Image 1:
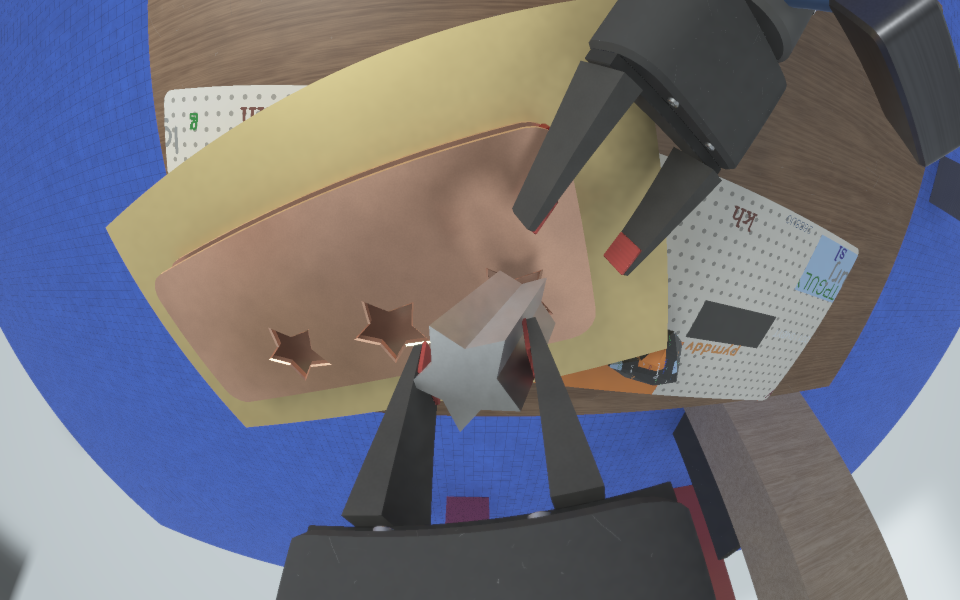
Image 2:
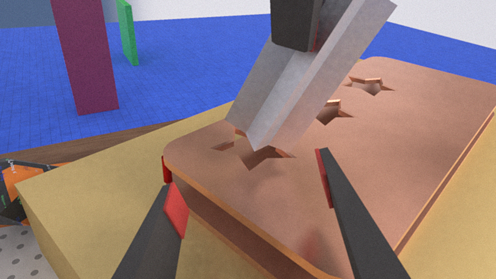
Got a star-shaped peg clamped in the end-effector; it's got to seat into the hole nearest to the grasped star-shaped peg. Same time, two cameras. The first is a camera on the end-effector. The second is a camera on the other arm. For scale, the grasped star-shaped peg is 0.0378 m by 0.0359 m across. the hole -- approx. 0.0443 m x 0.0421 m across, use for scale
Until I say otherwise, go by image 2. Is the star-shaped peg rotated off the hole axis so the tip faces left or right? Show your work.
Tip at (258, 130)
50 mm back along its center line: (311, 46)
If it were straight, that would be at (266, 32)
The difference has a component of 46.1 px right
At about 2.27 px/mm, that's 46.1 / 2.27 = 20.3 mm
Its back end leans asin(20.3 / 50) = 24° that way, so its tip points left
Answer: Left
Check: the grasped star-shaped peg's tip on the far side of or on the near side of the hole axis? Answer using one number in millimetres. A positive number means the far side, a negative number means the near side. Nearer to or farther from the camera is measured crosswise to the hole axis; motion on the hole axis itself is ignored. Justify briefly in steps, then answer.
Image 2: tip at (258, 130), hole at (254, 145)
Image 1: tip at (519, 305), hole at (511, 301)
Let g be the gap along the axis, d the offset away from image 2's camera, and s the offset to the right in image 2
s ≈ 1.9 mm
In image 2 it looks 8.1 mm out along the axis: 0.85 g + 0.53 d = 8.1
In image 1 it looks 3.7 mm across the axis (right is positive): -0.67 d - 0.74 s = 3.7
Solving: g = 14.3 mm, d = -7.6 mm
Answer: -7.6
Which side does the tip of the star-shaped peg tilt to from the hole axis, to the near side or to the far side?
Far side
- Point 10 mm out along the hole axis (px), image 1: (513, 312)
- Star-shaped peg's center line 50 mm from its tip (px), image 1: (491, 343)
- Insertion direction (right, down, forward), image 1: [0.00, -0.55, 0.84]
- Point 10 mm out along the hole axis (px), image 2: (255, 130)
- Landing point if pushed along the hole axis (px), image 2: (257, 153)
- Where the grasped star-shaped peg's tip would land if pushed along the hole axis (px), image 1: (517, 290)
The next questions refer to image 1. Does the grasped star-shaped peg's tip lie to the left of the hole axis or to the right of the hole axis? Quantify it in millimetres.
Right, 3.8 mm
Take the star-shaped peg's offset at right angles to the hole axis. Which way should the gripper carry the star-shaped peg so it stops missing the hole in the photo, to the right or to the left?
It should carry it to the left.
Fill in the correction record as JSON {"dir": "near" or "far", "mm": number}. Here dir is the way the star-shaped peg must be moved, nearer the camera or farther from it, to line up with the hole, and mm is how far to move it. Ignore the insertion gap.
{"dir": "far", "mm": 6.9}
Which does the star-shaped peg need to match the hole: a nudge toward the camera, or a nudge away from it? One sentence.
It needs a nudge away from the camera.
